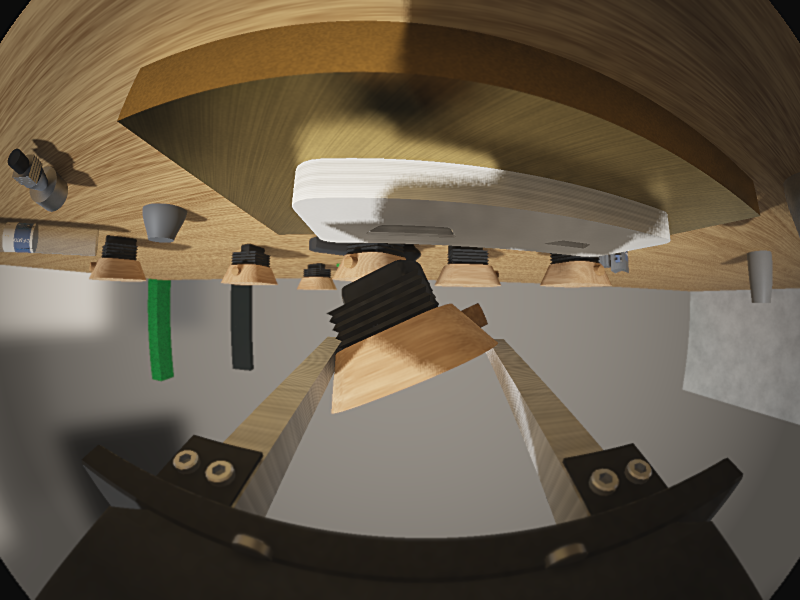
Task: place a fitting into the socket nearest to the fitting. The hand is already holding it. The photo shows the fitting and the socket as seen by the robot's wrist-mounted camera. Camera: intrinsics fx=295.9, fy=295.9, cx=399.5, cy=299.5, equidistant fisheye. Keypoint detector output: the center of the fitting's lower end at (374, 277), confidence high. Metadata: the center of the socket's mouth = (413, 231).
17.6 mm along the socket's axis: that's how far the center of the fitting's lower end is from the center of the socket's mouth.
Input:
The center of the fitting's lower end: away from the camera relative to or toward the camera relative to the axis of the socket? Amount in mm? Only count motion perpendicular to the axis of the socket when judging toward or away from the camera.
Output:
toward, 1.0 mm
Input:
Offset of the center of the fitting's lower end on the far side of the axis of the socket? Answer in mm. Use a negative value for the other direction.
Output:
-1.0
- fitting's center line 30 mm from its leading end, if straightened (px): (373, 359)
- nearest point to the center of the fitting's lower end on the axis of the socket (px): (412, 278)
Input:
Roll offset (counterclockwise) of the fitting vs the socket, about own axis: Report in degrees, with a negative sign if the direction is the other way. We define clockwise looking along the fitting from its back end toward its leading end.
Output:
15.9
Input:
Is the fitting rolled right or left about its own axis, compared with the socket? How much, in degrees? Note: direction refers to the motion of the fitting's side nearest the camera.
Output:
left, 15.9°
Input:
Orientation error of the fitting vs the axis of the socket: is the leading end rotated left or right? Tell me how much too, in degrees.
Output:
left, 23.8°
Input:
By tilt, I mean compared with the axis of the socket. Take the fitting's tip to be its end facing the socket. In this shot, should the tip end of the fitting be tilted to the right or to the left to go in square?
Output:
It should be tilted to the right.
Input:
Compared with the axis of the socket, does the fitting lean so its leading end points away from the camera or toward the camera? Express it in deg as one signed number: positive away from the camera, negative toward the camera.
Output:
12.1
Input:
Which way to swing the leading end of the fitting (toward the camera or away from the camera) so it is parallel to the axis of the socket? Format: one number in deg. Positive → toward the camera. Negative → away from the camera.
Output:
12.1
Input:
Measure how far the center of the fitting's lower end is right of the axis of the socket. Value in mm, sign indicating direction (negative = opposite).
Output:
-13.9
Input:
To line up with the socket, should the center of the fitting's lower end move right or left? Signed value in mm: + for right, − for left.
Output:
13.9
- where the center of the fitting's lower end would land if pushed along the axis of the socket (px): (375, 229)
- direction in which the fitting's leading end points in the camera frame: [-0.39, -0.90, 0.19]
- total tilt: 26.5°
